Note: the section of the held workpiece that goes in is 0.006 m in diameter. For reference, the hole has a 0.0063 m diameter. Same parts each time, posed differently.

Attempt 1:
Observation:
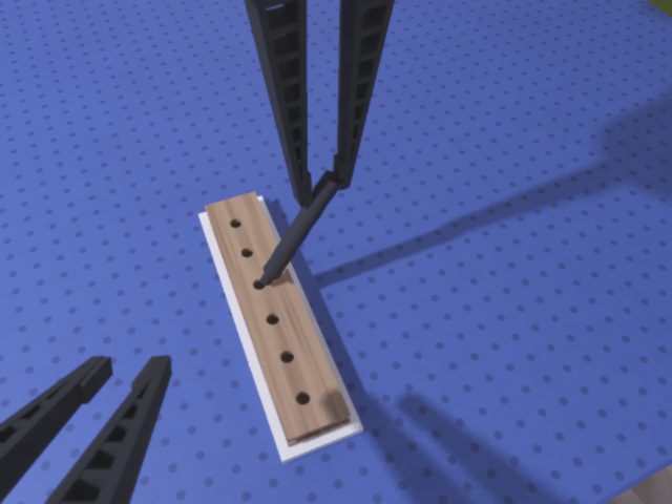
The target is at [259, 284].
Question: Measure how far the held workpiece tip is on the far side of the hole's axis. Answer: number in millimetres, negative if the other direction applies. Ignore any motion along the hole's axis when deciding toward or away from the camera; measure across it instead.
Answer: -1.1
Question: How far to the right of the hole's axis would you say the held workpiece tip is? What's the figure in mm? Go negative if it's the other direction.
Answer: 3.3

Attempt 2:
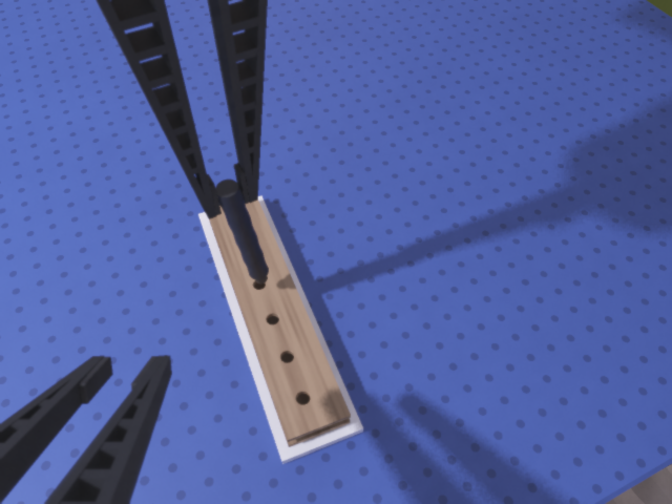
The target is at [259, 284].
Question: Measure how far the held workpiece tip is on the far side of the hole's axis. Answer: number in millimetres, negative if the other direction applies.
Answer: -4.5
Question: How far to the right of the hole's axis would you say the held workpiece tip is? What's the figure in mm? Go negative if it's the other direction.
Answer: 1.6

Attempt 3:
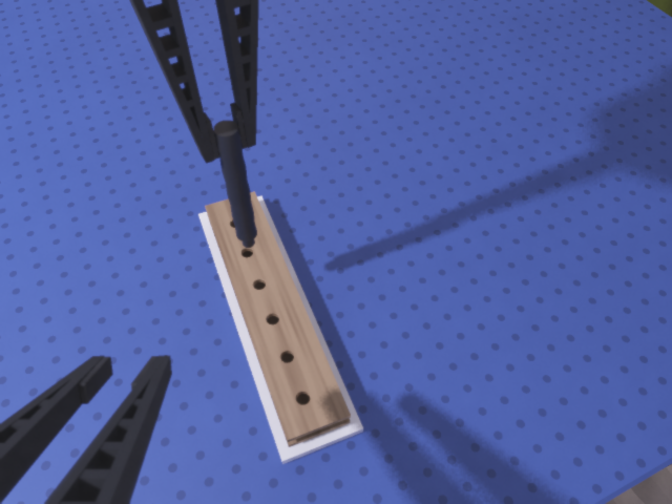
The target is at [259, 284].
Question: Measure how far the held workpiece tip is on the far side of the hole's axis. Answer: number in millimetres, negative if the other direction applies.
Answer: 4.4
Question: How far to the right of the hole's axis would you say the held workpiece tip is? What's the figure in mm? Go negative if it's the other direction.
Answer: -1.3

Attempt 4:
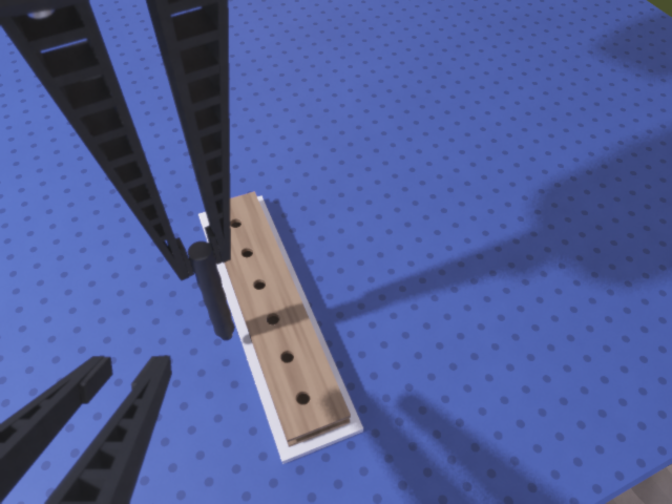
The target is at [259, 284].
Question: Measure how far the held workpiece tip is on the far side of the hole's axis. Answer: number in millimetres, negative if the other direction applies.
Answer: -24.3
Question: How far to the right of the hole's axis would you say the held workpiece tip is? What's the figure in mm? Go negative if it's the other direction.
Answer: -21.7

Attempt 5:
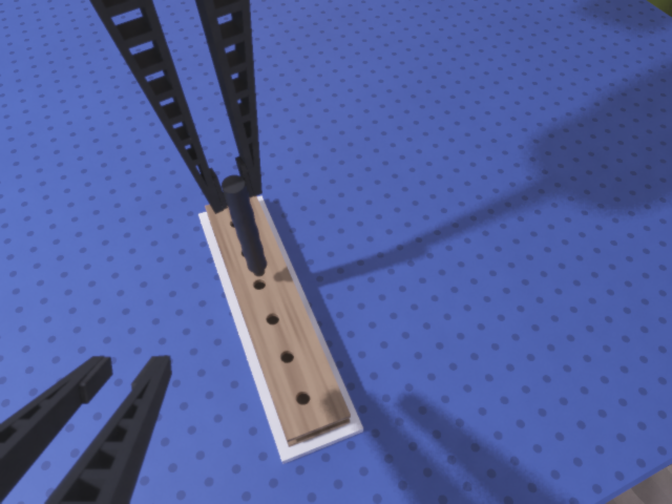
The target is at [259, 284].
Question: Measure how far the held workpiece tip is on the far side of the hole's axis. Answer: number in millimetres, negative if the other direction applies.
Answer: 0.4
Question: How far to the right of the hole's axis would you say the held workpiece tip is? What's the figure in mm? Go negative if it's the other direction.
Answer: 1.1

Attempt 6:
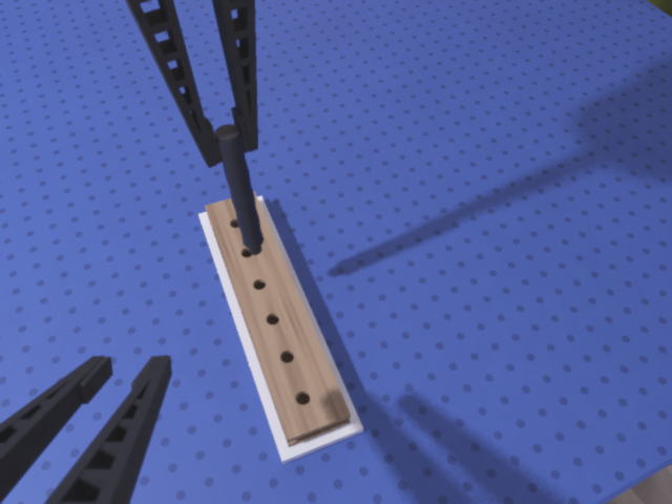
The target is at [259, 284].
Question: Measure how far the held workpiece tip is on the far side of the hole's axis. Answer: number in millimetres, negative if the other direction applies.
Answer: 0.5
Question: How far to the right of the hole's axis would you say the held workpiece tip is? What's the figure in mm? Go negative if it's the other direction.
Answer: 1.2

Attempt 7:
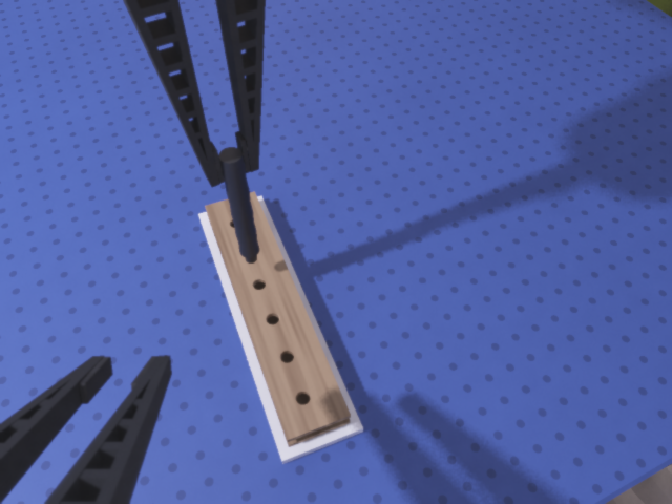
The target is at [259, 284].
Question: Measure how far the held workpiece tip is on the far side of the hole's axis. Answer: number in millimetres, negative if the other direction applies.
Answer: 5.6
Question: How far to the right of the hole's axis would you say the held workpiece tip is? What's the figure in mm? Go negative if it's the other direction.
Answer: -1.5

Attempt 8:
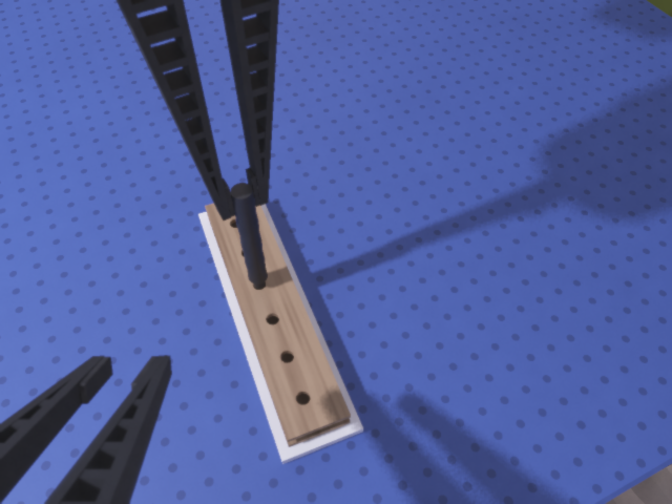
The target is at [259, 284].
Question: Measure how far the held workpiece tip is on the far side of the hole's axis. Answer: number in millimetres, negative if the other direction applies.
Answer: 0.0
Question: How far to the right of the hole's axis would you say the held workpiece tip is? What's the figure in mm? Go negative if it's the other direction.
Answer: 0.0
